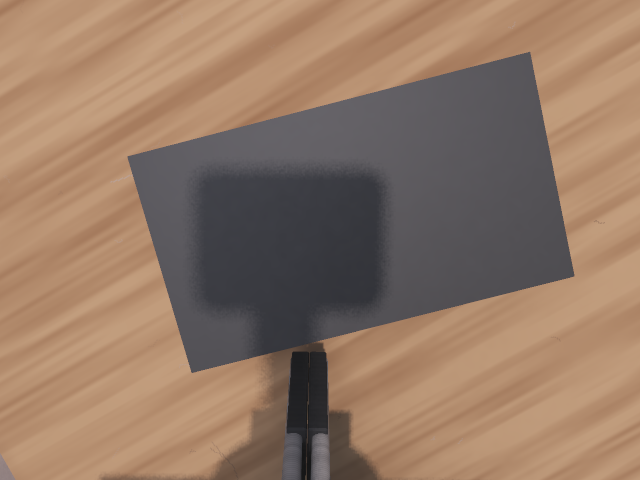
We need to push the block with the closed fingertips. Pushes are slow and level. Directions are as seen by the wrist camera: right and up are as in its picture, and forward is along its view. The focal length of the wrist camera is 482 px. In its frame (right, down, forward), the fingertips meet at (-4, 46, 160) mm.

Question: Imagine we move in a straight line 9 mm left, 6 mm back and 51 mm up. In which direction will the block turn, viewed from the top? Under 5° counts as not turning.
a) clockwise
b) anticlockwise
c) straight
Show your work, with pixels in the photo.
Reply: The push goes from (308, 378) to (281, 225).
In the photo, it goes mostly up.
The center of mass is at (347, 211).
The push's line passes left of the center of mass.
Pushing up, left of the center of mass, turns it clockwise.
Answer: a

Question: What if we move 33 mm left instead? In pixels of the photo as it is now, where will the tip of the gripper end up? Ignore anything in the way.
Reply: (208, 378)
